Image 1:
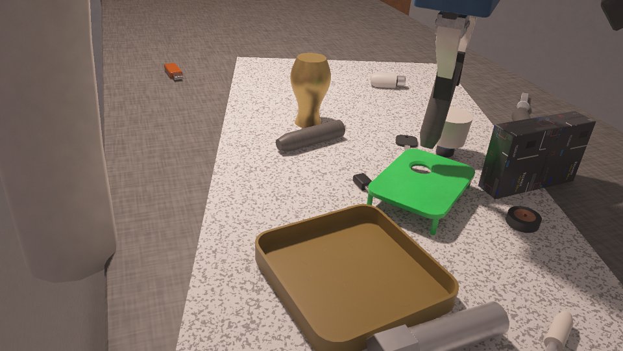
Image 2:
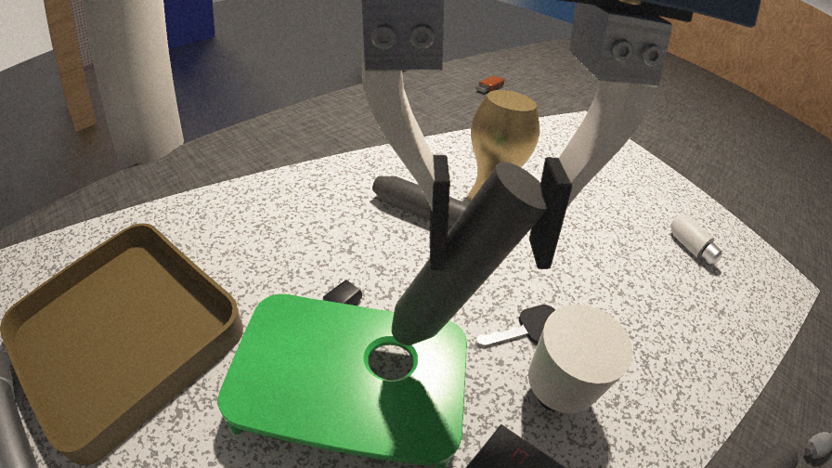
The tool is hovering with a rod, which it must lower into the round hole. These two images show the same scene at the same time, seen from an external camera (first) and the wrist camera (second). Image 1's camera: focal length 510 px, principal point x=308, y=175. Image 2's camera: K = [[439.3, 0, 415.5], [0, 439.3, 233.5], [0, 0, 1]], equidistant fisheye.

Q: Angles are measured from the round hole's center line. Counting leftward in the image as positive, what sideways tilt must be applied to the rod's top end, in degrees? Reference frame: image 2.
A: 21°
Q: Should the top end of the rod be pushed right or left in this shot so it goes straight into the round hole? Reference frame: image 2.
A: Left.
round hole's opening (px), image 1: x=421, y=167
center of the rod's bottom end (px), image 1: x=426, y=147
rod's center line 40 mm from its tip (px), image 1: x=438, y=106
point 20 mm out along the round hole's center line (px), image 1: x=425, y=149
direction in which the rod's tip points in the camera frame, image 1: [-0.23, 0.95, 0.22]
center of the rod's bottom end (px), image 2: x=404, y=332
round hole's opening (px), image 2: x=391, y=358
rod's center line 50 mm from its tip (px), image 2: x=468, y=255
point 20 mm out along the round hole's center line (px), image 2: x=393, y=331
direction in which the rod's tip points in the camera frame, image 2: [-0.44, 0.66, 0.60]
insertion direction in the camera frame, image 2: [-0.09, 0.75, 0.65]
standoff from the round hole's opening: 19.9 mm
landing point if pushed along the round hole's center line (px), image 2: x=401, y=359
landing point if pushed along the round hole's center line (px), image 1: x=423, y=165
